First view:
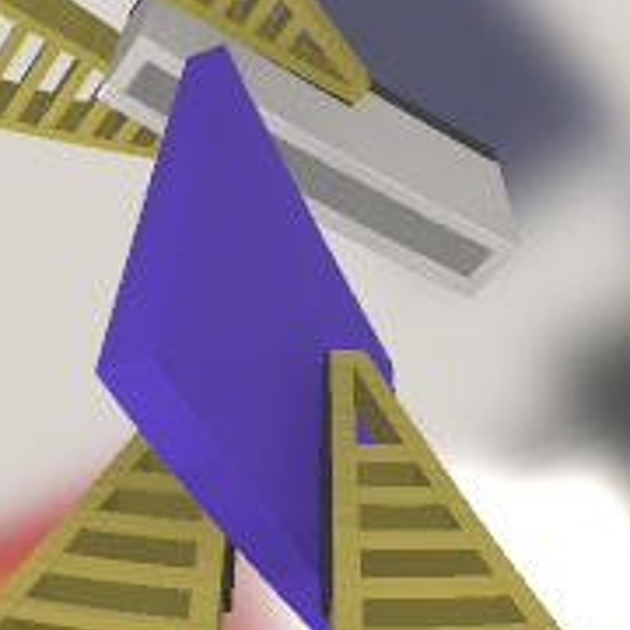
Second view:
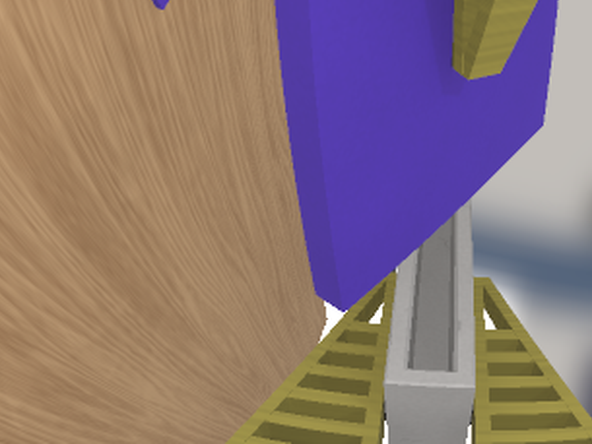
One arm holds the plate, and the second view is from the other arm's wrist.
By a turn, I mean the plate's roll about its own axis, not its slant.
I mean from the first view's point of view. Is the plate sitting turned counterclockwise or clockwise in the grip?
counterclockwise
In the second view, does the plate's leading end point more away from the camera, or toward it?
away
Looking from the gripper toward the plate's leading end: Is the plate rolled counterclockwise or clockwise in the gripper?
counterclockwise
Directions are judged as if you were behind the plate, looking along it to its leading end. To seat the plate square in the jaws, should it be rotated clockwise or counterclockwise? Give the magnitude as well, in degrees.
25° clockwise
